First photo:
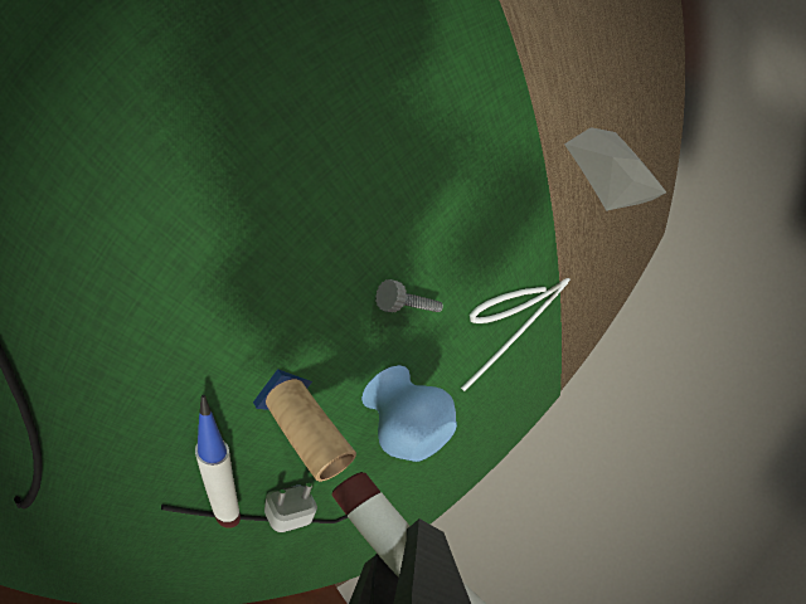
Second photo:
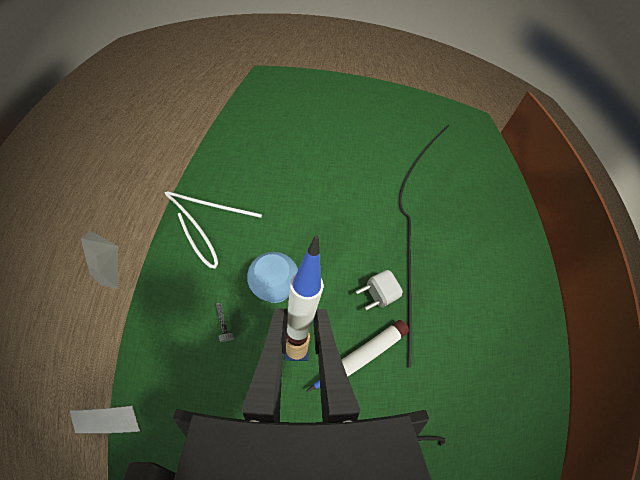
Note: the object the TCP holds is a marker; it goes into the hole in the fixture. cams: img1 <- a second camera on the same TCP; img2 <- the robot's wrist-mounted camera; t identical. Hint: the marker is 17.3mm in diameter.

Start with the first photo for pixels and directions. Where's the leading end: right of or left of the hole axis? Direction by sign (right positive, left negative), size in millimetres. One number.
-0.6
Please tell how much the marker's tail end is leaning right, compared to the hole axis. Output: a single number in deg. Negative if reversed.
-2
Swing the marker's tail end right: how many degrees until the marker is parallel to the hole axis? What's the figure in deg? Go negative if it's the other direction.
2
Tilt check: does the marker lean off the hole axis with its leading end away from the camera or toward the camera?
toward
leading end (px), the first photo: [347, 482]
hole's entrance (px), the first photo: [336, 467]
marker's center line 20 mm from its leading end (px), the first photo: [377, 520]
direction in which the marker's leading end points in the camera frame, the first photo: [-0.63, -0.61, 0.49]
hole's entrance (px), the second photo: [296, 335]
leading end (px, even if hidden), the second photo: [297, 334]
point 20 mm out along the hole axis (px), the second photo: [297, 328]
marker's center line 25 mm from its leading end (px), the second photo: [299, 322]
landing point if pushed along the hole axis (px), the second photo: [297, 337]
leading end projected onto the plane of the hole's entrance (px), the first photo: [335, 467]
